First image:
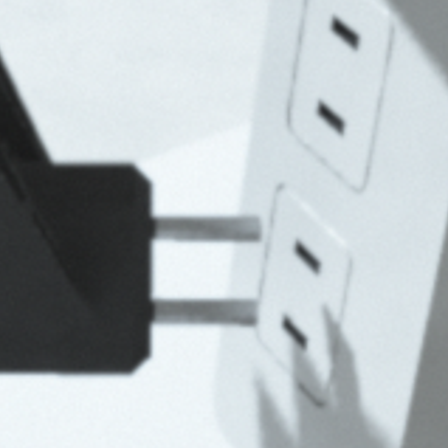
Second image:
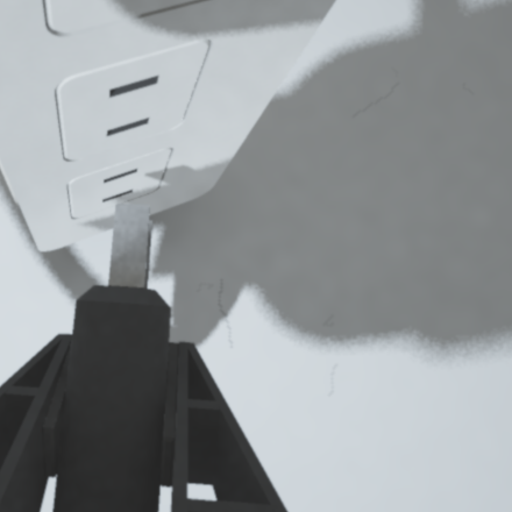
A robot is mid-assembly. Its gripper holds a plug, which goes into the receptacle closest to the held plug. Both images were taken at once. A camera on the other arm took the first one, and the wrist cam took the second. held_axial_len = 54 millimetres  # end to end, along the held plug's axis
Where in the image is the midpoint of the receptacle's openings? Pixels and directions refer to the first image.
(300, 295)
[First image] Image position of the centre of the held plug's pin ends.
(259, 271)
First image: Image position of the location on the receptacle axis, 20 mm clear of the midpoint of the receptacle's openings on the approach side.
(177, 316)
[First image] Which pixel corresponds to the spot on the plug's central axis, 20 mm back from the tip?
(117, 269)
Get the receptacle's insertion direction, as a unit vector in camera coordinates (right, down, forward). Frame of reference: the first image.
[0.89, -0.14, 0.44]
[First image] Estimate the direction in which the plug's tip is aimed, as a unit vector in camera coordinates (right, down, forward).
[1.00, 0.01, 0.03]
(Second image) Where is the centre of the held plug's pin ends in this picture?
(135, 212)
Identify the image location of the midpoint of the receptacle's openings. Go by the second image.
(119, 186)
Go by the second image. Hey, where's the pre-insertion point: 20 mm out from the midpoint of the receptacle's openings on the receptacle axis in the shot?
(154, 275)
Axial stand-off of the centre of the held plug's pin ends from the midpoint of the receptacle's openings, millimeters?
7.8 mm
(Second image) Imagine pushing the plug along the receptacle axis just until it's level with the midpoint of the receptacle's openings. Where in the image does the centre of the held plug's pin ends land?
(121, 177)
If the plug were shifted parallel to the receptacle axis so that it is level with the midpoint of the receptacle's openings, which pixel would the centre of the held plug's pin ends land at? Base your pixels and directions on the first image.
(307, 263)
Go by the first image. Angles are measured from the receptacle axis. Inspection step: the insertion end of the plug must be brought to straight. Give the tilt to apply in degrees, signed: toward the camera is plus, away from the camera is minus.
-24°
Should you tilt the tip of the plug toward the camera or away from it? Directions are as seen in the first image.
away
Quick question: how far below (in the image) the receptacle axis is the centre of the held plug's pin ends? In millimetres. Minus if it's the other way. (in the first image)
-4.4
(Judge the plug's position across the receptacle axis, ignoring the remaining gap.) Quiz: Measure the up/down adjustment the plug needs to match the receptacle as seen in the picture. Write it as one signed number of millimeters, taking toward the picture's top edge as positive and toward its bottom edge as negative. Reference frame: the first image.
-4.4 mm
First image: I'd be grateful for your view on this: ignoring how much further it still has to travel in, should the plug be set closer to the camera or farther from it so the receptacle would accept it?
farther
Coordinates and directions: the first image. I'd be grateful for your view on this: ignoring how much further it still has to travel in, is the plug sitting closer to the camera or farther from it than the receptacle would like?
closer
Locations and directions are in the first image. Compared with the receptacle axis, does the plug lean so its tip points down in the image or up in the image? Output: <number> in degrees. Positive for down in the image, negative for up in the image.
10
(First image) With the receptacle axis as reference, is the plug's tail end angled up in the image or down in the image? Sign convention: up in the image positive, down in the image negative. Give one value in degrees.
10
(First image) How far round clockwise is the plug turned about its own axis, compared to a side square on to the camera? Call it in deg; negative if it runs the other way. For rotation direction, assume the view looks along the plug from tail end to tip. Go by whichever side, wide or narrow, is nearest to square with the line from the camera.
22
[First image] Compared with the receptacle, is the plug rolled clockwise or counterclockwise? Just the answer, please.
Counterclockwise
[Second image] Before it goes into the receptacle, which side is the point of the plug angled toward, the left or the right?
It's angled toward the right.
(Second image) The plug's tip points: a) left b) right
b
